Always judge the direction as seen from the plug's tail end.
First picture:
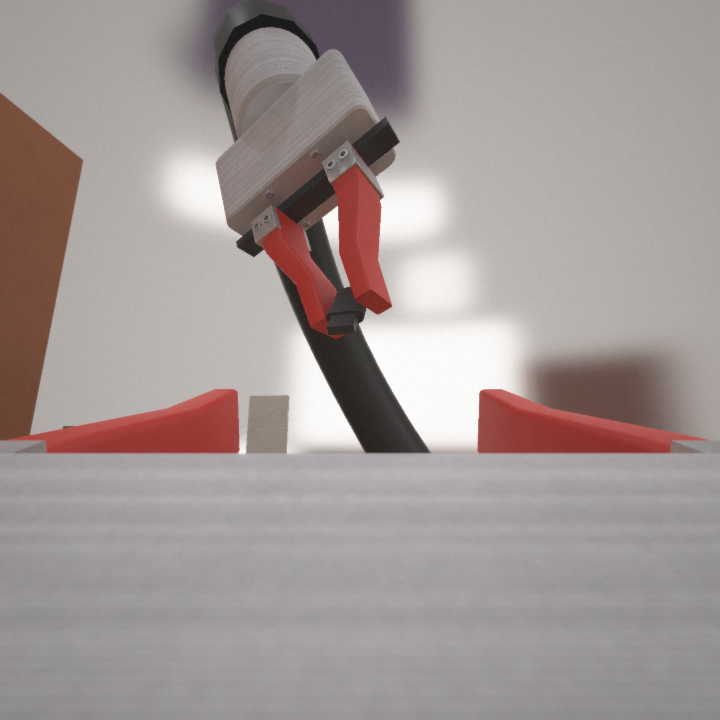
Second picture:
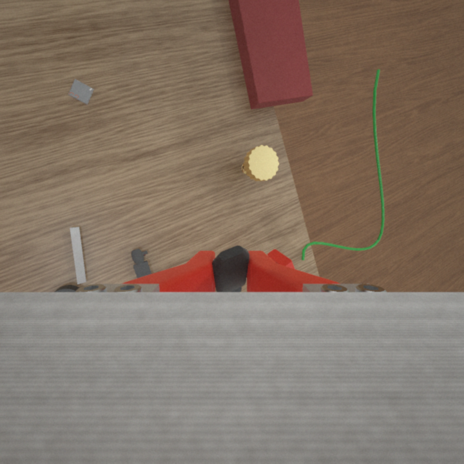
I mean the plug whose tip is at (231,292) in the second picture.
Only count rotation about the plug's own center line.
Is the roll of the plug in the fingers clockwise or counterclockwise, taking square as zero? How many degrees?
Counterclockwise, 25 deg
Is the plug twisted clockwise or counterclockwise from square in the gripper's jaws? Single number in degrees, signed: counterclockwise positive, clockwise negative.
25
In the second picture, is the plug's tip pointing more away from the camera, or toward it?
Away
